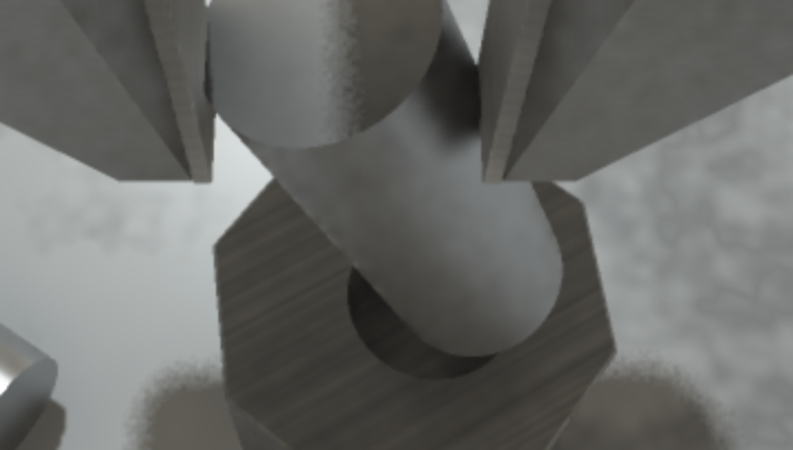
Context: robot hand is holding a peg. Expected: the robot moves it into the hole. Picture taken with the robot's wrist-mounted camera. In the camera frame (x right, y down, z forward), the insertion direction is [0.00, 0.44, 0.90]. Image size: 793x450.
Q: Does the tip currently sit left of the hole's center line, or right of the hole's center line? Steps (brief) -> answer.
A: Tip at (475, 271), hole at (433, 294)
Gap along the axis ≈ 12.2 mm
Pushed straight in, it lands at (466, 305)
Its miss has a component of 34.4 px right
Scale that way ≈ 8.47 px/mm
Offset = 34.4 / 8.47 = 4.1 mm
Answer: Right
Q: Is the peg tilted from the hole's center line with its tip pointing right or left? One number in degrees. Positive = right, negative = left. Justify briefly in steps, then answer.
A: Tip at (475, 271)
50 mm back along its center line: (335, 59)
If it were straight, that would be at (536, 48)
The difference has a component of 193.6 px left
At about 13.25 px/mm, that's 193.6 / 13.25 = 14.6 mm
Its back end leans asin(14.6 / 50) = 17° that way, so its tip points right
Answer: +17
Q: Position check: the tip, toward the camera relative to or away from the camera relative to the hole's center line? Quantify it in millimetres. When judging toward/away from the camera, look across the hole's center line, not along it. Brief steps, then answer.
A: Tip at (475, 271), hole at (433, 294)
Gap along the axis ≈ 12.2 mm
Pushed straight in, it lands at (466, 305)
Its miss has a component of 3.6 px toward the camera
Scale that way ≈ 8.03 px/mm
Offset = 3.6 / 8.03 = 0.4 mm
Answer: Toward, 0.4 mm
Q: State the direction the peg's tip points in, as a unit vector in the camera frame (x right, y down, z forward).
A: [0.30, 0.43, 0.85]
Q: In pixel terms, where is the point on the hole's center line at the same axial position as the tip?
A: (440, 259)
